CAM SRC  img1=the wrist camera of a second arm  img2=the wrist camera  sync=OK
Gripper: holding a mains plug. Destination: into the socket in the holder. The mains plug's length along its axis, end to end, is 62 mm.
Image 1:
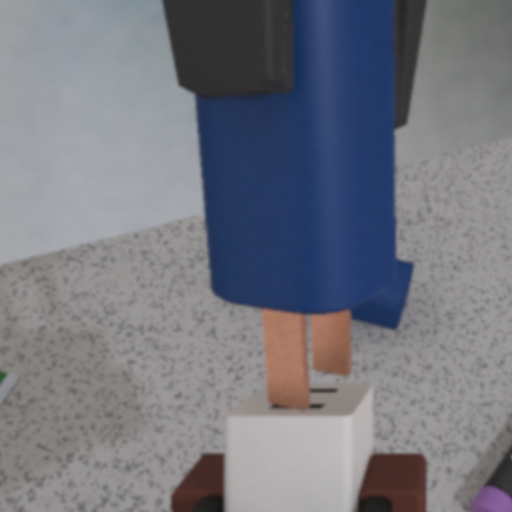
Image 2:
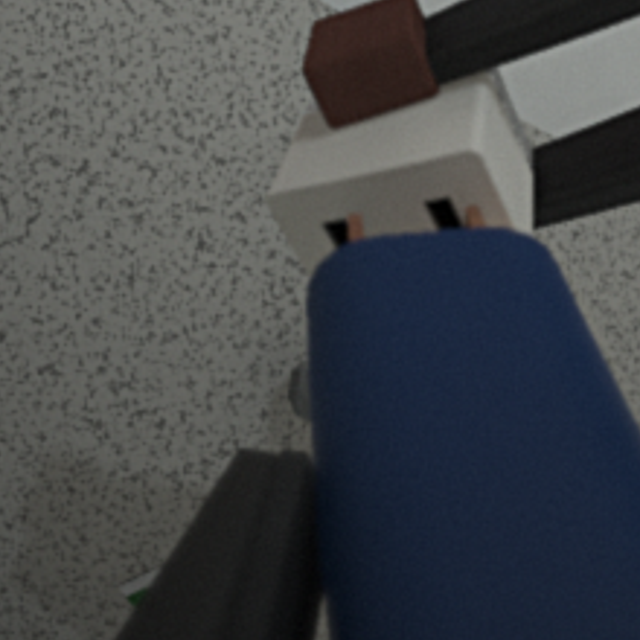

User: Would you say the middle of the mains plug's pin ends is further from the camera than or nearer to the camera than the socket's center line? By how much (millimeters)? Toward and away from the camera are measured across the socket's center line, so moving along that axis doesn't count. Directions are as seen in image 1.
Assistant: nearer, 3.3 mm
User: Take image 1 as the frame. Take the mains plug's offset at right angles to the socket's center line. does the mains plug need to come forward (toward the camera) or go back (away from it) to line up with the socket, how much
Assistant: back, 3.3 mm
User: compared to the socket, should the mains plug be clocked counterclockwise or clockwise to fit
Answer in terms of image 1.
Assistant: counterclockwise
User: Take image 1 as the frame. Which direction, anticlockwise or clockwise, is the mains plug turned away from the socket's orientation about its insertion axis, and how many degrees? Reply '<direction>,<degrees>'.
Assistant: clockwise,20
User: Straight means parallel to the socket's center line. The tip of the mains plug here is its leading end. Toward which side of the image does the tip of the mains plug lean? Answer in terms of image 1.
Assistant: Right
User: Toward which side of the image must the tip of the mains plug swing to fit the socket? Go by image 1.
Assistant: Left
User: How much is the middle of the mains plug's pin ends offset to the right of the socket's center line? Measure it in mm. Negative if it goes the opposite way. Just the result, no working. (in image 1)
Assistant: 1.0
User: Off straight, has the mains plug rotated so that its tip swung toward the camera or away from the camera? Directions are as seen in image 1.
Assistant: Away from the camera
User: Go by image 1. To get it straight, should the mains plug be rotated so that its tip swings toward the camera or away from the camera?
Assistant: Toward the camera
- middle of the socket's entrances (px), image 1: (305, 398)
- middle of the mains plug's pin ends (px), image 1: (312, 388)
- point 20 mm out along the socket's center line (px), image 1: (305, 272)
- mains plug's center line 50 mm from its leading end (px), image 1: (296, 56)
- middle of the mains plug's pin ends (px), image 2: (414, 232)
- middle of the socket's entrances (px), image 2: (397, 236)
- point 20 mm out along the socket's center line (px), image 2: (369, 363)
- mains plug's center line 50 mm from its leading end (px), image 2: (516, 618)
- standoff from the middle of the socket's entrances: 2.0 mm
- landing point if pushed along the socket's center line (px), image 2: (416, 220)
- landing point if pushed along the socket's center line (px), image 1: (312, 401)
